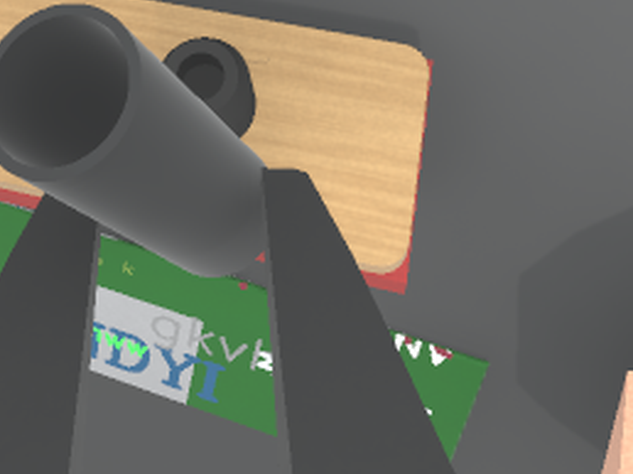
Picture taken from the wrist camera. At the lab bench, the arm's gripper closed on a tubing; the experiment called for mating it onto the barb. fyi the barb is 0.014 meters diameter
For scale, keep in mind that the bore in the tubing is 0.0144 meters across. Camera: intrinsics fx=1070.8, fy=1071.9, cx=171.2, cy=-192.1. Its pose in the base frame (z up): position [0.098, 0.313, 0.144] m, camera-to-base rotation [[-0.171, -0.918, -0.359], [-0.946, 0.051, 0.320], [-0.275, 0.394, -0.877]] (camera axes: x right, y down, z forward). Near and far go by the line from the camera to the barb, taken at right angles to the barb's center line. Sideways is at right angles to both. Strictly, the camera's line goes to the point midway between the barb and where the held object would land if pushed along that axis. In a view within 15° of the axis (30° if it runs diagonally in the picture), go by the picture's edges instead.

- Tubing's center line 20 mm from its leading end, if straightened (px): (195,167)
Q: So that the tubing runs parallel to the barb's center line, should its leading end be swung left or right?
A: Left
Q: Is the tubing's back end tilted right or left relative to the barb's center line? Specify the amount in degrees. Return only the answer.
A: Left, 10 deg
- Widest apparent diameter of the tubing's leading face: 137 px
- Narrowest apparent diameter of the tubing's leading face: 123 px
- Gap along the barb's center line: 6.4 mm
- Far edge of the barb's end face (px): (186,43)
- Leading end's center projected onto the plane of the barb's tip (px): (221,218)
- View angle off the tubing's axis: 21 deg
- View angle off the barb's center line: 20 deg
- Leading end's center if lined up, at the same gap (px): (194,60)
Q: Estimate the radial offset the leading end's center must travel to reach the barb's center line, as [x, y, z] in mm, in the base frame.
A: [11.4, 5.0, -15.3]
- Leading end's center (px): (215,207)
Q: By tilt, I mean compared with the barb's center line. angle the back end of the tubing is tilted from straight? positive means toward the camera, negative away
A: -5°
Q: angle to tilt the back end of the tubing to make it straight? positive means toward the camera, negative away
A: +5°
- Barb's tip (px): (200,76)
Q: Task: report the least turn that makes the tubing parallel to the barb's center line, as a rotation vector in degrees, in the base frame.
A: [6, 1, -9]
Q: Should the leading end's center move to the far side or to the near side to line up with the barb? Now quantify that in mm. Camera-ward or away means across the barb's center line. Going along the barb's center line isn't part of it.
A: Far side, 19.1 mm
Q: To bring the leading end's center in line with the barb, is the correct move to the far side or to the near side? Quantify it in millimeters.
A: Far side, 19.1 mm
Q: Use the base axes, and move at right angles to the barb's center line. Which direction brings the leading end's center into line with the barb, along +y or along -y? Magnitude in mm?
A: +y, 5.0 mm
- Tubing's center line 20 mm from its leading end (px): (162,167)
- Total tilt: 11 deg
